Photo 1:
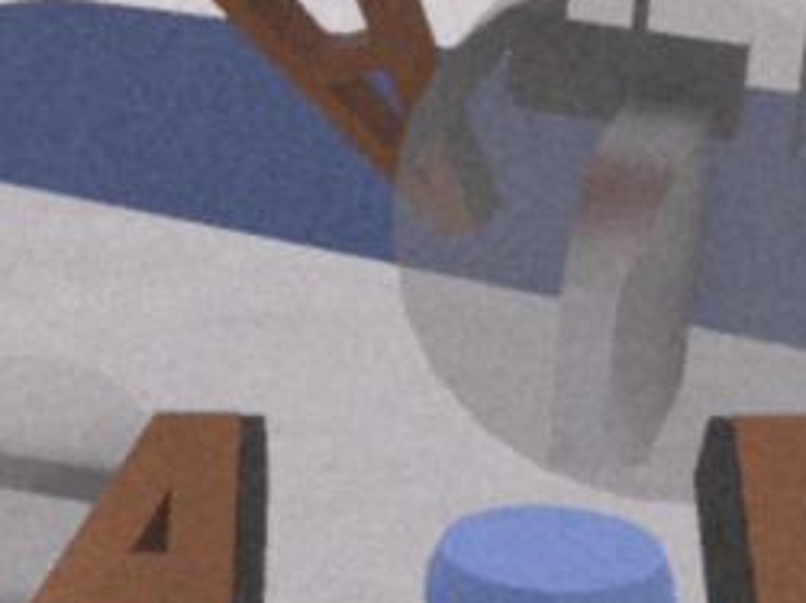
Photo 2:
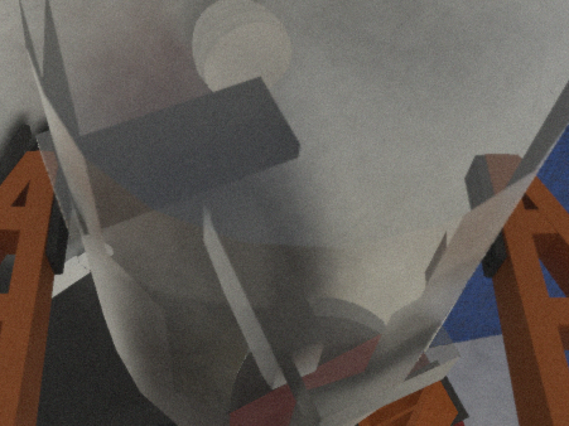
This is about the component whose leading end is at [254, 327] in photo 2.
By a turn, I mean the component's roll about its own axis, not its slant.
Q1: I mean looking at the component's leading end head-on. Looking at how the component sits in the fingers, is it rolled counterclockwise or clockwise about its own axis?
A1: Clockwise
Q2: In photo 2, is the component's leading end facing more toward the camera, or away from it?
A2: Away
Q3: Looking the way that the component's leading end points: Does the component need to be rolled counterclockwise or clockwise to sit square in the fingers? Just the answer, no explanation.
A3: Clockwise
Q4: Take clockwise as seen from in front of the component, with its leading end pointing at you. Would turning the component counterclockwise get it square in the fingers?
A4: Yes
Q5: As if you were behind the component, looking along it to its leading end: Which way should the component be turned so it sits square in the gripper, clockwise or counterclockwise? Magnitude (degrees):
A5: Clockwise, 23.7°
